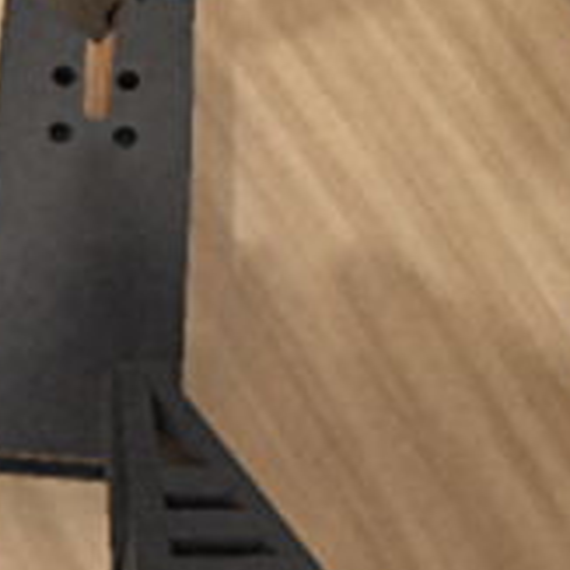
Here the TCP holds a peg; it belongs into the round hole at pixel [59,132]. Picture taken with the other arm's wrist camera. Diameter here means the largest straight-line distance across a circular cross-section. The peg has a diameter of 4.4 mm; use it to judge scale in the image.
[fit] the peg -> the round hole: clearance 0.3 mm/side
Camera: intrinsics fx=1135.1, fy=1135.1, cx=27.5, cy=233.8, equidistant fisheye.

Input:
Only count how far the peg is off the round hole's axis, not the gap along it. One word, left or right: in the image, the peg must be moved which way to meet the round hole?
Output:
left
